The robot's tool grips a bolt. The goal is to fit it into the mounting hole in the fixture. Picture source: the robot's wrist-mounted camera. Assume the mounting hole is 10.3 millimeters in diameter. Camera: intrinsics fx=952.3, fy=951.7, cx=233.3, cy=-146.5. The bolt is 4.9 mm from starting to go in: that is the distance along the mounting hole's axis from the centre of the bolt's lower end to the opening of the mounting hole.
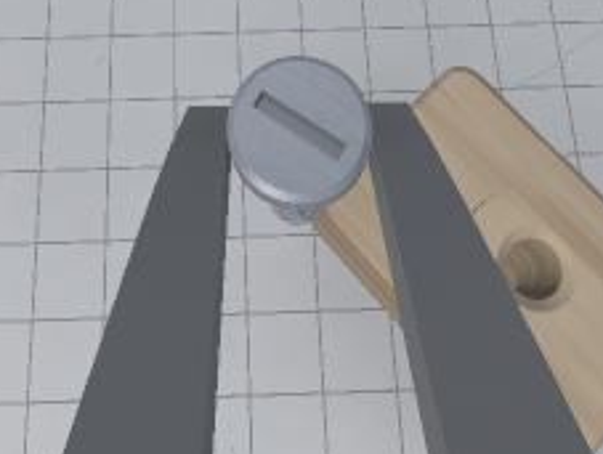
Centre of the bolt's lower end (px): [296, 196]
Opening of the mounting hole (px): [536, 268]
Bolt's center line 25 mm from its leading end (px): [297, 169]
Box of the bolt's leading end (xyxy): [269, 169, 322, 225]
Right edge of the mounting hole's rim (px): [565, 268]
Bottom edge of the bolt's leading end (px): [296, 225]
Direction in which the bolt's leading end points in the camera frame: [0.05, 0.49, 0.87]
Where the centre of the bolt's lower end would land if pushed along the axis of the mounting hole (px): [294, 199]
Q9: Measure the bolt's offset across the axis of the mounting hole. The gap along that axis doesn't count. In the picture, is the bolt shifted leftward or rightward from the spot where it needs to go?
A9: It's shifted leftward.
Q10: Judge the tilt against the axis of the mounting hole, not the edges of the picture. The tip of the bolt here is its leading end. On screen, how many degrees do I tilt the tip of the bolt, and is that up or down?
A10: 4°, up
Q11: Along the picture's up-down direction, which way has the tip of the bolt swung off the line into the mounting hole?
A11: Downward
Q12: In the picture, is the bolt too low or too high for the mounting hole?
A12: It's too high in the picture.
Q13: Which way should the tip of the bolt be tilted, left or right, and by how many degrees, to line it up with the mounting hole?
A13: Left, 3 degrees
